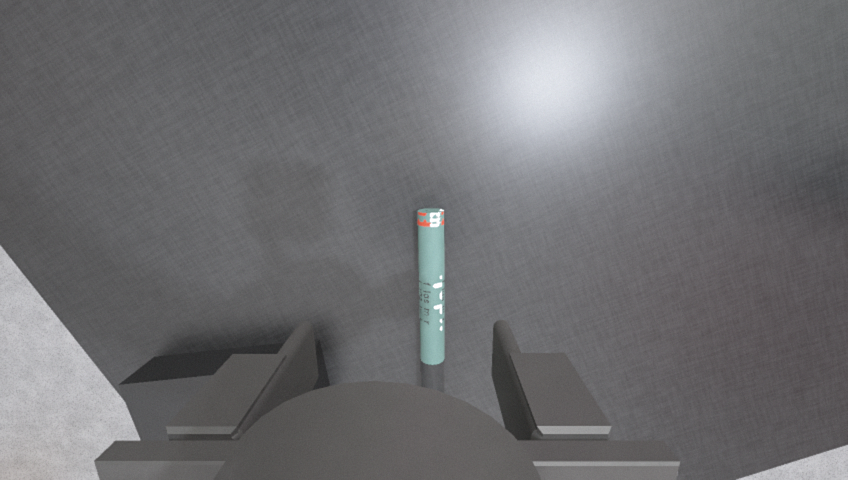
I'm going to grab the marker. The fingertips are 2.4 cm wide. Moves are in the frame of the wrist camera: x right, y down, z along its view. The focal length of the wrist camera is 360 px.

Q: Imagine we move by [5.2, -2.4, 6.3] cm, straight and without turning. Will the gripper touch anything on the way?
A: No.

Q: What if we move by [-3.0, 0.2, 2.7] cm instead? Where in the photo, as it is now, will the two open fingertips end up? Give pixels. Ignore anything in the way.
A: [265, 334] and [408, 333]

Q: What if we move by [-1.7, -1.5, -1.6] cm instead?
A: [245, 315] and [445, 314]

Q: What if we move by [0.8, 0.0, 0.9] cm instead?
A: [346, 342] and [509, 341]

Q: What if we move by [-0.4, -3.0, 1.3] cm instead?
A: [316, 260] and [474, 259]
